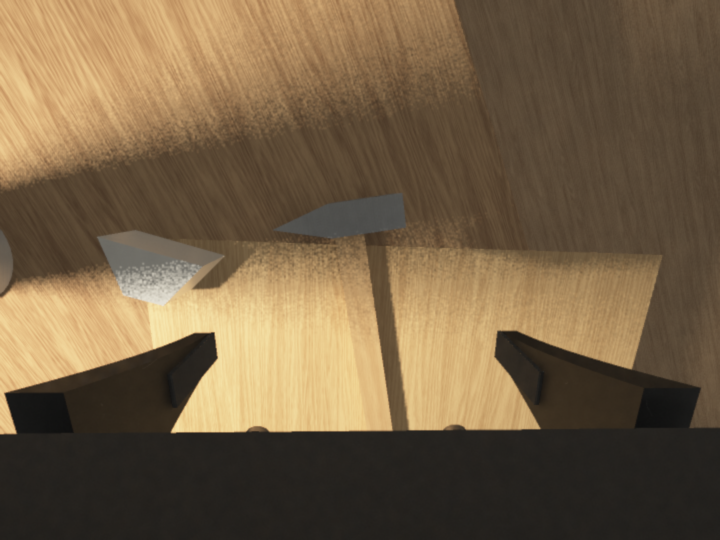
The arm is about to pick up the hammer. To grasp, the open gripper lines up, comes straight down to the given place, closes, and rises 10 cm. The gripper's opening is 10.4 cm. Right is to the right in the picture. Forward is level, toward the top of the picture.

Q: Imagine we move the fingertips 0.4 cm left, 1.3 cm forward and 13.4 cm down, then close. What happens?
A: It's held firmly, and lifts cleanly.
